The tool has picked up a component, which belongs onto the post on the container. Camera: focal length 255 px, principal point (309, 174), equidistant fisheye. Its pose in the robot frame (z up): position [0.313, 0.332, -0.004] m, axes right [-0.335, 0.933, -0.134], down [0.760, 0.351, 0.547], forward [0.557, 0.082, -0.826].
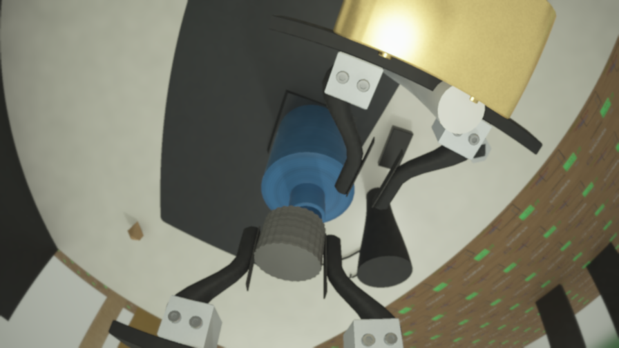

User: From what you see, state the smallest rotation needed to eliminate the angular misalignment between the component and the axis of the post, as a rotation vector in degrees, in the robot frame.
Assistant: [-5, -2, 0]
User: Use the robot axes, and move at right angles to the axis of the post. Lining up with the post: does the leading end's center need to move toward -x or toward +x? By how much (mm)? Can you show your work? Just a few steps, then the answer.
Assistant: Move to the right ≈ 5.6 mm, along [-0.26, 0.96, -0.10]
Move away from the viewer ≈ 17.6 mm, along [0.96, 0.26, -0.03]
x: 5.6 × -0.26 + 17.6 × 0.96 = 15.4 mm
Answer: 15.4 mm +x
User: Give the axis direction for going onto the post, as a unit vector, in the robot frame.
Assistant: [0.00, -0.11, -0.99]
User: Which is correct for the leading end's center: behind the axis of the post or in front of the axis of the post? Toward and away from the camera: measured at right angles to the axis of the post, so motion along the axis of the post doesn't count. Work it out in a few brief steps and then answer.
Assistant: Leading end at (295, 227), post at (306, 217)
Gap along the axis ≈ 25.3 mm
Pushed straight on, it lands at (298, 194)
Its miss has a component of 22.2 px toward the viewer
Scale that way ≈ 1.26 px/mm
Offset = 22.2 / 1.26 = 17.6 mm
Answer: in front
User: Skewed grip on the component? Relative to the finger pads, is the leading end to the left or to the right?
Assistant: right
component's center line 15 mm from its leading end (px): (289, 252)
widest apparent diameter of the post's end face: 36 px
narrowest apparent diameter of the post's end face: 25 px
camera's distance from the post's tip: 15.4 cm
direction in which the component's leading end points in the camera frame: [0.12, -0.59, 0.80]
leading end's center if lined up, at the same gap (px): (304, 250)
